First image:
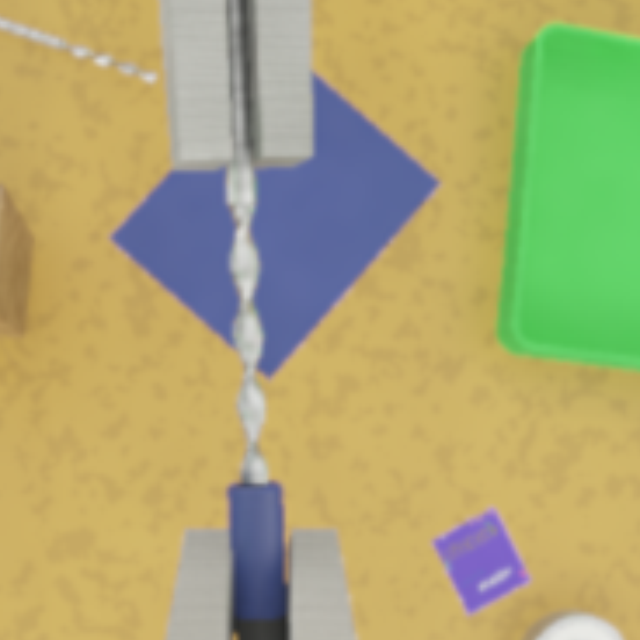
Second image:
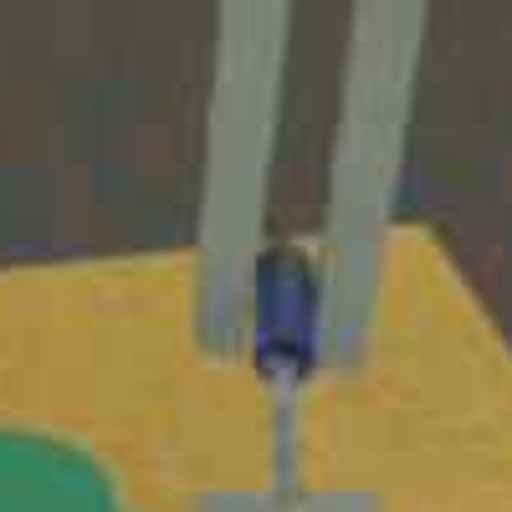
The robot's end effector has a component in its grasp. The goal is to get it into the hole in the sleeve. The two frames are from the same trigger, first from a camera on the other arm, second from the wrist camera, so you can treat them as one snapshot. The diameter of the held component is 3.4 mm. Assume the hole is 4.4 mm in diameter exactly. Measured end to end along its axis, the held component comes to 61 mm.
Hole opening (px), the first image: (254, 483)
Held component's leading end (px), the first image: (254, 482)
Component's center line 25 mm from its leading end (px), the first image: (245, 277)
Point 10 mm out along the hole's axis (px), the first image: (250, 402)
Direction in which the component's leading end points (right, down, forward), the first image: [0.05, 1.00, 0.02]
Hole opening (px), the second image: (284, 360)
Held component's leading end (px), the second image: (284, 361)
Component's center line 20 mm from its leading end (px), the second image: (286, 455)
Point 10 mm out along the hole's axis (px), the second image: (285, 405)
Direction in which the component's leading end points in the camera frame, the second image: [0.01, -0.37, 0.93]
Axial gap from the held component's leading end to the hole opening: 0 mm
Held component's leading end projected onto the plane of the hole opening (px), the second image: (284, 360)
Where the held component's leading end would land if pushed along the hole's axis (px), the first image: (254, 483)

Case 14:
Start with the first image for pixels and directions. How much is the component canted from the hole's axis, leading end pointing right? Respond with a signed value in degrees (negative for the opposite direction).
0.0
